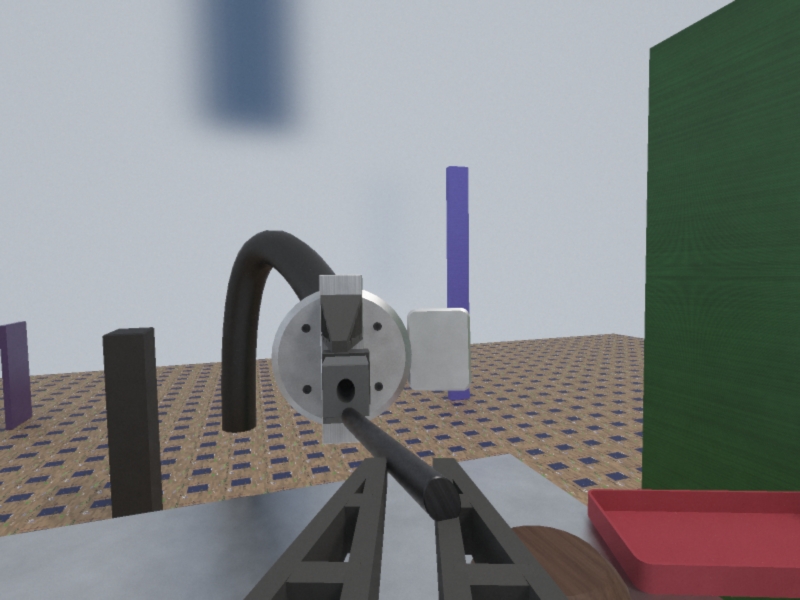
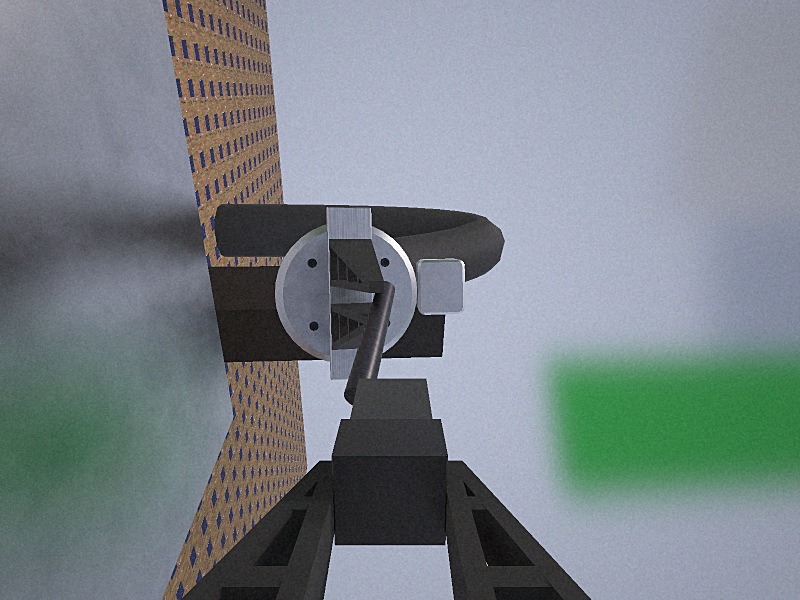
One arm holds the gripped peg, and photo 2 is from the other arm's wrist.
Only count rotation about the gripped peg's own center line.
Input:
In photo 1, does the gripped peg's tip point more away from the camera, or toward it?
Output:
away

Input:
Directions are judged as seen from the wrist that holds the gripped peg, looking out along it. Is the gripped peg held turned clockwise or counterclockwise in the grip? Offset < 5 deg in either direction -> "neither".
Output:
counterclockwise

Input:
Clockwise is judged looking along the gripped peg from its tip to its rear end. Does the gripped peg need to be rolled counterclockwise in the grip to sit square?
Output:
yes

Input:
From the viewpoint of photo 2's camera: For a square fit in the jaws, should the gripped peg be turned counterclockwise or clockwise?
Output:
counterclockwise

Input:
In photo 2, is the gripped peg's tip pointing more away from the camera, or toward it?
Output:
toward
